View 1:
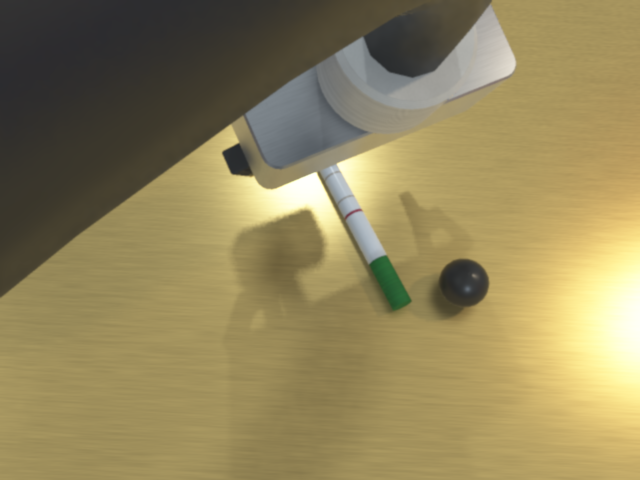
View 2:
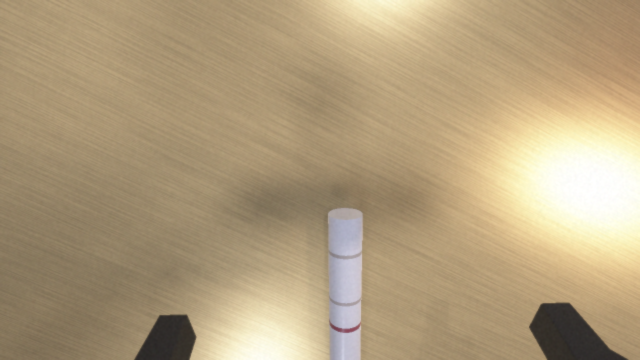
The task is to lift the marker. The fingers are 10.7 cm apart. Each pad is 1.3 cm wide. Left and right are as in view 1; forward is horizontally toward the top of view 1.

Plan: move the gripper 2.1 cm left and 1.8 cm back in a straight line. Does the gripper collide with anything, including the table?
No
